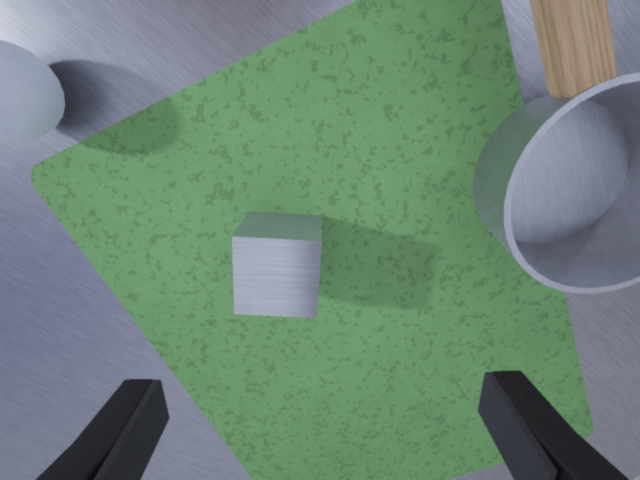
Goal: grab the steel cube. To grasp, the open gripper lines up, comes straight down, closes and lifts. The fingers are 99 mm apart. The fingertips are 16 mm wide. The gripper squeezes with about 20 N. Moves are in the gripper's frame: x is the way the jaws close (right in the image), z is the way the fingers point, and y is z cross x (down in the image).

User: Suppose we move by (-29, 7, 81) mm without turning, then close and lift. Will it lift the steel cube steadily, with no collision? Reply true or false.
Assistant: false

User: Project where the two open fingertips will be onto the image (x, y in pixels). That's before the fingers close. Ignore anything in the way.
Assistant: (175, 292) and (359, 288)

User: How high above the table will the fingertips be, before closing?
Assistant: 57 mm
